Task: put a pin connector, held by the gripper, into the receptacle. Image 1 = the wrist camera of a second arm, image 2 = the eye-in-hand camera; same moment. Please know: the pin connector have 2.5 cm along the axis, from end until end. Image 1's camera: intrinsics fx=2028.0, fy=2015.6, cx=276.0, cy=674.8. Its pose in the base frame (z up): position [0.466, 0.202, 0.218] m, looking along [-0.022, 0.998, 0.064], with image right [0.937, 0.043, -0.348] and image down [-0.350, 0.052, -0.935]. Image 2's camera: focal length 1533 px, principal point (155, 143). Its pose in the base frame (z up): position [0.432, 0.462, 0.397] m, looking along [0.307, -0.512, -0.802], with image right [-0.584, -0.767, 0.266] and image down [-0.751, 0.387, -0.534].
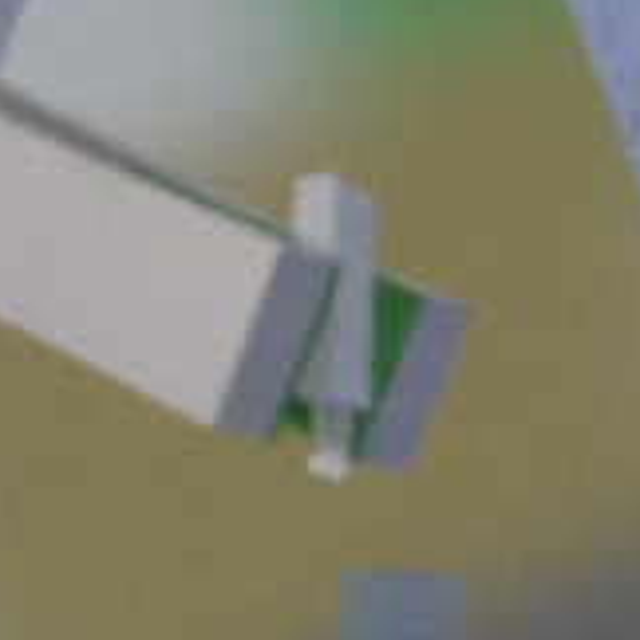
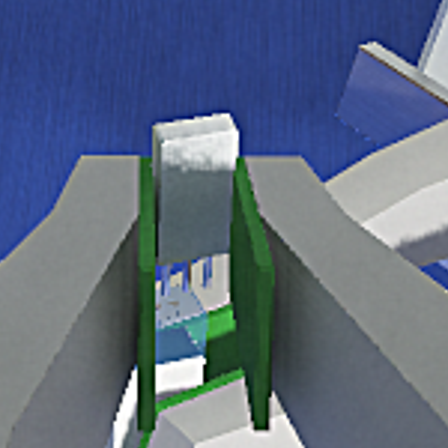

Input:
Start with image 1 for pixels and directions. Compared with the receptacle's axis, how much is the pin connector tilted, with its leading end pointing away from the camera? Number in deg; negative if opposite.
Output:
-4

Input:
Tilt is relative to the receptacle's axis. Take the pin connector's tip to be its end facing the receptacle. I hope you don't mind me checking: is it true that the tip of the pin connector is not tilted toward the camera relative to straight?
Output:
No

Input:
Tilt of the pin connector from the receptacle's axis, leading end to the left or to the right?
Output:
right

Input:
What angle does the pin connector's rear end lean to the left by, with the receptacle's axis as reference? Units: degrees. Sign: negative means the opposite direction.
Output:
3

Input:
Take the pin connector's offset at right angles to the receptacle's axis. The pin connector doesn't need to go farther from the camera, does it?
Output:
No, it doesn't.

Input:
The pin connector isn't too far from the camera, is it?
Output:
Yes, it is.

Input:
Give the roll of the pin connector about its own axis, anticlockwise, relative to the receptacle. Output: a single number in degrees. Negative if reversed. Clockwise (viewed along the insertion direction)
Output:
-3

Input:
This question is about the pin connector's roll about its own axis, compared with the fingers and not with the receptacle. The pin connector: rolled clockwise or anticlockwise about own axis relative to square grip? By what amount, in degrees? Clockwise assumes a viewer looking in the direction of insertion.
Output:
anticlockwise, 16°

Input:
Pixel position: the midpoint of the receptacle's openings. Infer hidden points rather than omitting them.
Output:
(405, 575)

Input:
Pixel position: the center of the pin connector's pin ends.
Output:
(329, 474)

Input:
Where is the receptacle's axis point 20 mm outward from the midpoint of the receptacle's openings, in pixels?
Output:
(425, 338)

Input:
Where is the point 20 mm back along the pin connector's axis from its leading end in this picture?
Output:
(335, 243)

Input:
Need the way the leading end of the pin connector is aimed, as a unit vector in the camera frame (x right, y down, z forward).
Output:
[-0.02, 1.00, -0.05]

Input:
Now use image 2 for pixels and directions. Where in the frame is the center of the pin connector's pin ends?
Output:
(186, 289)

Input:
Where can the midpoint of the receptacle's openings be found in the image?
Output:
(155, 305)

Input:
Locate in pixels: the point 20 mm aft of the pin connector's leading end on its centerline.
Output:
(193, 159)

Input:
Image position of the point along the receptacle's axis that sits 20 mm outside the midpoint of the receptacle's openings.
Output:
(163, 174)

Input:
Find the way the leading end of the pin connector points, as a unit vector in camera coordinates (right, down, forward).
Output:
[-0.03, 0.77, 0.63]

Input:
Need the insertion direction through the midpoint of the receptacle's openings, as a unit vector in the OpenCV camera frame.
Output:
[-0.05, 0.83, 0.56]

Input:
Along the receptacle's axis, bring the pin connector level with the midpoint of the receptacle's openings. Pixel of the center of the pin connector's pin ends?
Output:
(182, 341)

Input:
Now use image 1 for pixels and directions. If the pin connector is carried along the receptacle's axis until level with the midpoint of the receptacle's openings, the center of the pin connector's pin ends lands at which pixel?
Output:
(322, 569)
